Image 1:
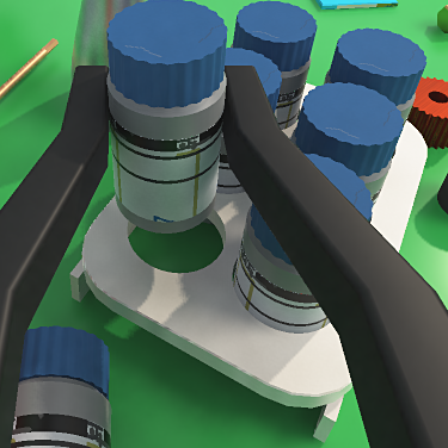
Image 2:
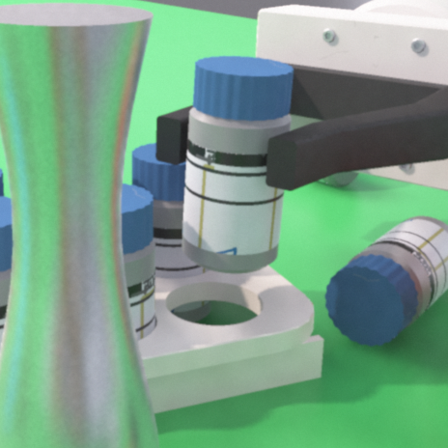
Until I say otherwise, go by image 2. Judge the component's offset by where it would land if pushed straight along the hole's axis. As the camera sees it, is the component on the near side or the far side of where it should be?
the near side
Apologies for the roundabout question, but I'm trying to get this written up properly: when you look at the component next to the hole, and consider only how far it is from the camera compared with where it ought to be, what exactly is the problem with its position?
It's too close to the camera
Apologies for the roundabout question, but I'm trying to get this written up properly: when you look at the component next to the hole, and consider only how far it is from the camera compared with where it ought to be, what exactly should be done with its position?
Move it farther from the camera
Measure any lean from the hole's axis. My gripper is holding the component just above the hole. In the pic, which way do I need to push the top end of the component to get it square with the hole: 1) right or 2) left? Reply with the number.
2
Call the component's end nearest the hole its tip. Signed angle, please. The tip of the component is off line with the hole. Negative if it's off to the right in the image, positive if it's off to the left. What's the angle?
2.0°
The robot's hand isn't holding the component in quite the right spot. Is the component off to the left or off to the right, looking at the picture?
It's off to the right.
